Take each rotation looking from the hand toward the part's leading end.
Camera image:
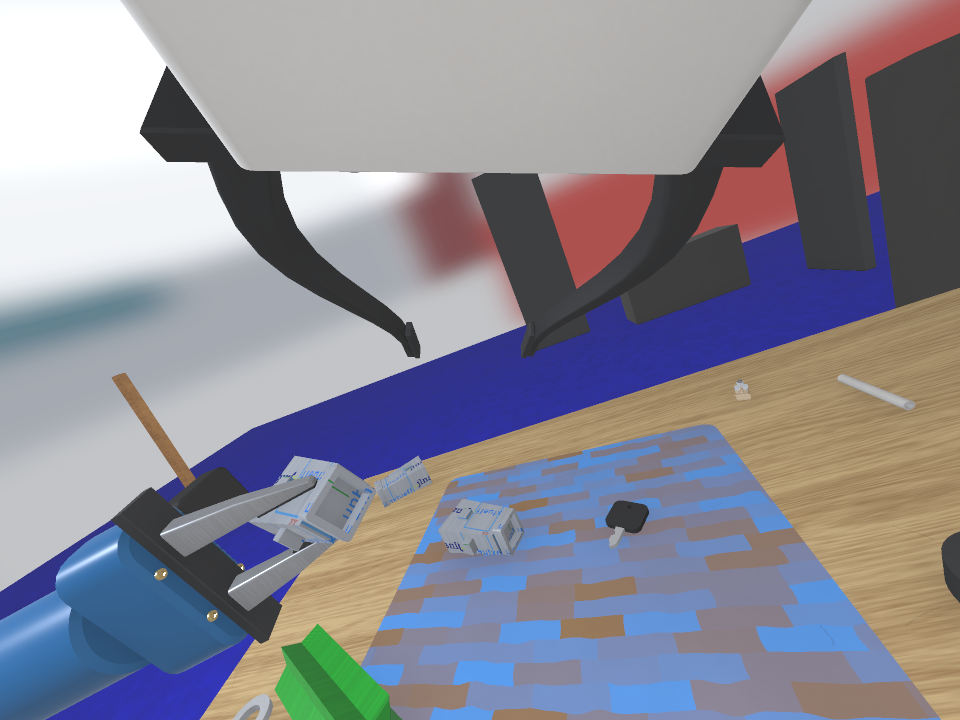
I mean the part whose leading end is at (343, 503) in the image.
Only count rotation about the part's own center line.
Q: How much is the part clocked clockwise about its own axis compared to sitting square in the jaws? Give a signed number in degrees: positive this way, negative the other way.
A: 14
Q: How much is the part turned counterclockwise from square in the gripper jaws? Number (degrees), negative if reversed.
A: -14
